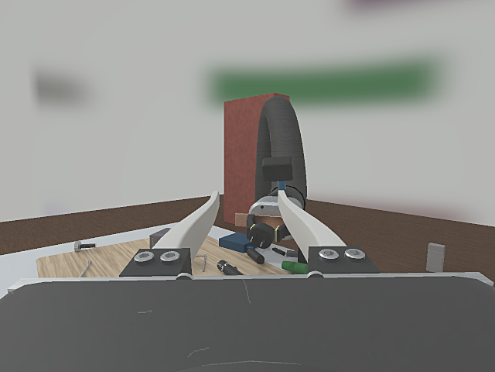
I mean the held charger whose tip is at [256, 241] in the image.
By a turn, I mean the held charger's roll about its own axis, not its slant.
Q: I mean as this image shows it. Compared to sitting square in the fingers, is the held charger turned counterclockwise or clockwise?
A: clockwise

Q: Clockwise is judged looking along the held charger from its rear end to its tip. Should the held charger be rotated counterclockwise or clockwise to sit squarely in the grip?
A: clockwise

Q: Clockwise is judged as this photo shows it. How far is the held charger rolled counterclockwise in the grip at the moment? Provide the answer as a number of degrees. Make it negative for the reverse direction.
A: -22

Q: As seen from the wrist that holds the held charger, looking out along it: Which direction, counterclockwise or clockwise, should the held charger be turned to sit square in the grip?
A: clockwise
